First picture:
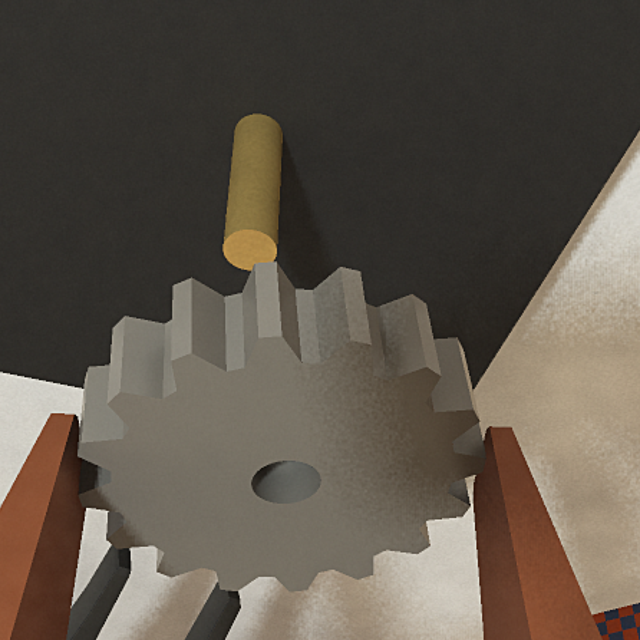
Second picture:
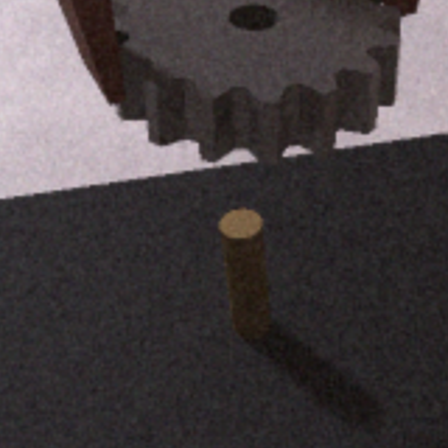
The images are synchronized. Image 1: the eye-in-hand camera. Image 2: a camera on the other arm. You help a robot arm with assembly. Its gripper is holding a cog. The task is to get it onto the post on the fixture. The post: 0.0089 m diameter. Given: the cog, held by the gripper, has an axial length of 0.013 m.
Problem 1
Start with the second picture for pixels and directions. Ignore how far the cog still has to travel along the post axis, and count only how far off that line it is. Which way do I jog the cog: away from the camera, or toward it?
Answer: toward
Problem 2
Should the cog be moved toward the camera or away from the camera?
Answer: toward the camera
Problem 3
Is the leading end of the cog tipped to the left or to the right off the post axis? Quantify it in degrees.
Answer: 4 degrees left
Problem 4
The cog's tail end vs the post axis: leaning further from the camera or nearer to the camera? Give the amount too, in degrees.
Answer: 3 degrees further
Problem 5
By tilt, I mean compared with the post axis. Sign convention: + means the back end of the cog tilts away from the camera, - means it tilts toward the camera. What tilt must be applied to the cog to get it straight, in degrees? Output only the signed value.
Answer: -3
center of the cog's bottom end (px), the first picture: (281, 410)
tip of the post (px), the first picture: (250, 250)
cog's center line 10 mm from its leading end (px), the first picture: (285, 463)
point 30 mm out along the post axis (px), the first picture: (240, 384)
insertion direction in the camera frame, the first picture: [-0.03, -0.77, 0.64]
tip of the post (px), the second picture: (240, 223)
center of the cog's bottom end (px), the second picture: (254, 78)
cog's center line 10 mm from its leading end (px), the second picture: (253, 33)
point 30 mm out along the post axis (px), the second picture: (228, 112)
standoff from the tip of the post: 35.5 mm
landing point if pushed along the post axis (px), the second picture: (266, 211)
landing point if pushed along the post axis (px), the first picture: (287, 247)
